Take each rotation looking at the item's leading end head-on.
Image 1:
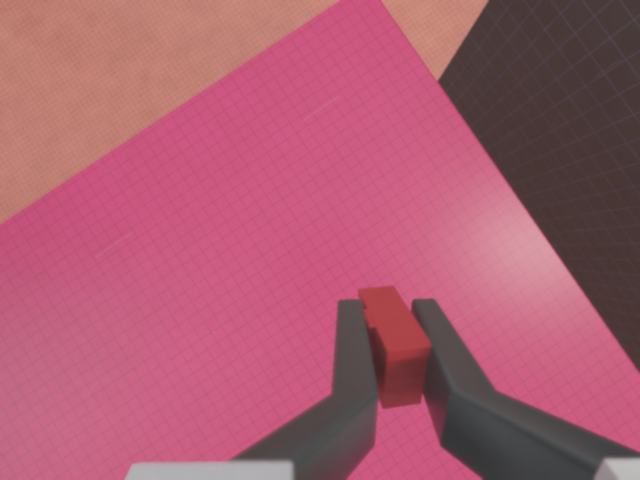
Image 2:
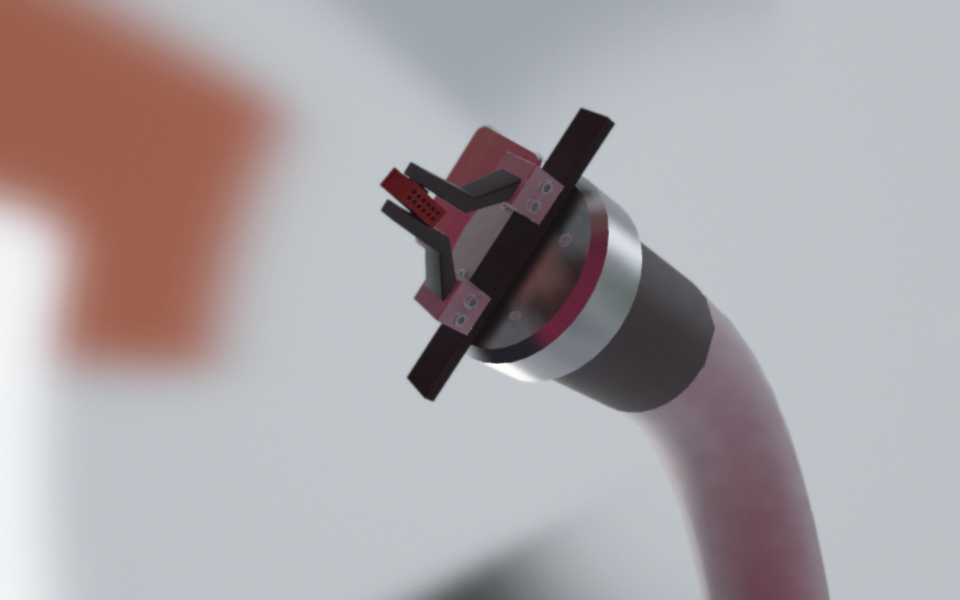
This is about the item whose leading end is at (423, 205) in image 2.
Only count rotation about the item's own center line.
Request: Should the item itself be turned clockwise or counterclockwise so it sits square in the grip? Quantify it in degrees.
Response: counterclockwise, 9°
